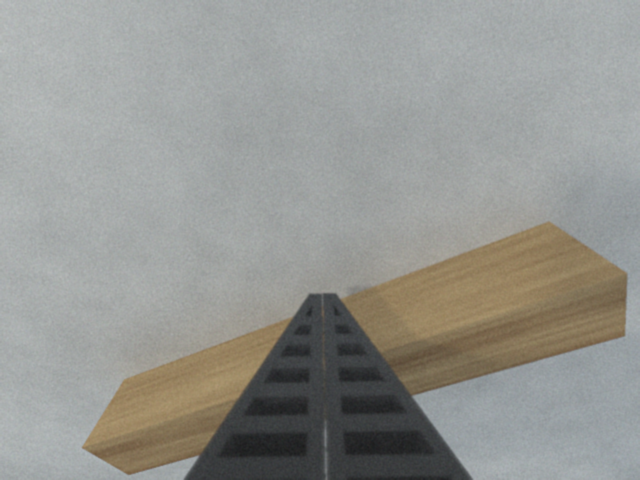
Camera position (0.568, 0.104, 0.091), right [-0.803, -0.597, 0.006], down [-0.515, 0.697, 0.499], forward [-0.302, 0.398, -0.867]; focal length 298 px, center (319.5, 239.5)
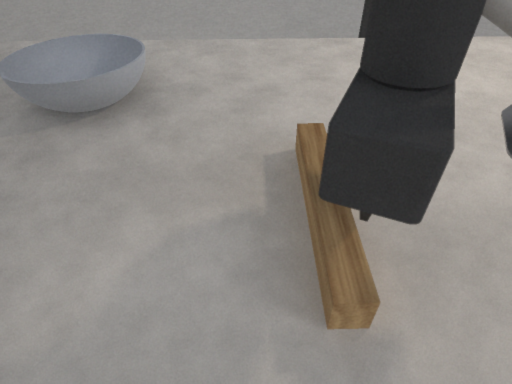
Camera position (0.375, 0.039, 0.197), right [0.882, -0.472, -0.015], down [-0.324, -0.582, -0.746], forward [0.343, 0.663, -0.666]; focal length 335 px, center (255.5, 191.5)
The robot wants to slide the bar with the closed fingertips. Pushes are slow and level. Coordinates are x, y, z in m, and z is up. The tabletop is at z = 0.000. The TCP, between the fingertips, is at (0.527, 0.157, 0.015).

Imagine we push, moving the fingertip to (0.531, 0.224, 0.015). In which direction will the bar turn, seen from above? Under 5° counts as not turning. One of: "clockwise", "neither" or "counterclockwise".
counterclockwise
